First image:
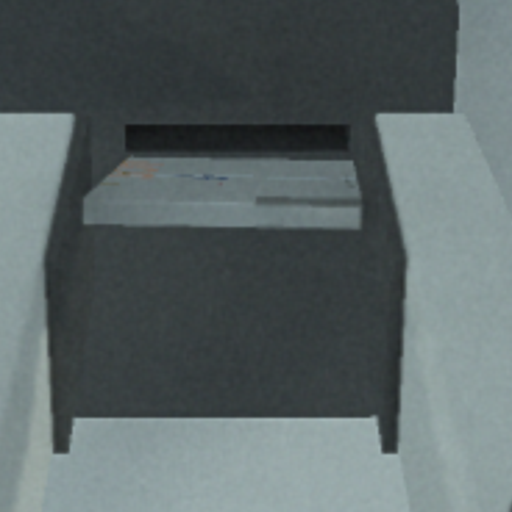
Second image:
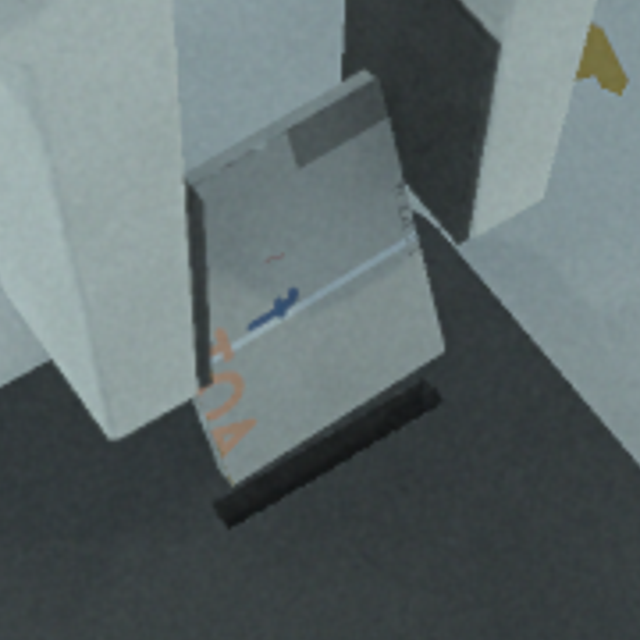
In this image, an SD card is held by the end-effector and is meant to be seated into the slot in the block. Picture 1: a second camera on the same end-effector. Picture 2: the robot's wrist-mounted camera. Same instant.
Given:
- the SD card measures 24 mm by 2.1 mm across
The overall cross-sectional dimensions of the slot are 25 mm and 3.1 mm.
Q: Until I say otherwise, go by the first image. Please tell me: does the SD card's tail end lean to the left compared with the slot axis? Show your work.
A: Leading end at (240, 168)
30 mm back along its center line: (222, 211)
If it were straight, that would be at (243, 325)
The difference has a component of 18.6 px to the left
At about 11.48 px/mm, that's 18.6 / 11.48 = 1.6 mm
Its tail end leans asin(1.6 / 30) = 3° that way, so its leading end points to the right
Answer: yes
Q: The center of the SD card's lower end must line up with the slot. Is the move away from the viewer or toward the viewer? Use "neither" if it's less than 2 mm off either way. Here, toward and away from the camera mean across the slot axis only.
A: neither
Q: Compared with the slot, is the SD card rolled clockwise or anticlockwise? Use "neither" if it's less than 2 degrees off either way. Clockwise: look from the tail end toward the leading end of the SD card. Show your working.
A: Across its leading end, its midline runs from (129, 166) to (352, 170)
Matched to the slot, that would run from (129, 166) to (352, 170)
So it's rolled about 0°
Answer: neither
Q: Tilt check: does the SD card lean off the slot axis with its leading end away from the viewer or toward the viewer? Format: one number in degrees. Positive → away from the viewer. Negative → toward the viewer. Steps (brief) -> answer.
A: Leading end at (240, 168)
30 mm back along its center line: (222, 211)
If it were straight, that would be at (243, 325)
The difference has a component of 103.2 px toward the viewer
At about 9.97 px/mm, that's 103.2 / 9.97 = 10.4 mm
Its tail end leans asin(10.4 / 30) = 20° that way, so its leading end points away from the viewer
Answer: +20
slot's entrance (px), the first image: (236, 138)
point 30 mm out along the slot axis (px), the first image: (239, 281)
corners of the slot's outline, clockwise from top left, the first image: (124, 125), (349, 125), (348, 151), (125, 151)
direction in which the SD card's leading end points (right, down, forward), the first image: [0.06, 0.01, 1.00]
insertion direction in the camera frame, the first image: [0.00, -0.34, 0.94]
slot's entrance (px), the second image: (329, 451)
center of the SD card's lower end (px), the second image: (335, 412)
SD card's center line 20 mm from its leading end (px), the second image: (285, 253)
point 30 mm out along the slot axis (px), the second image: (341, 279)
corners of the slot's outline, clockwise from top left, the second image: (211, 503), (425, 377), (444, 400), (229, 528)
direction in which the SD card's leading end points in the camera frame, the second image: [0.21, 0.67, 0.71]
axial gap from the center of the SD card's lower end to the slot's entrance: 7.3 mm
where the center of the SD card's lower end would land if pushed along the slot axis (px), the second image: (332, 449)
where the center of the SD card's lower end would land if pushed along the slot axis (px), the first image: (239, 138)
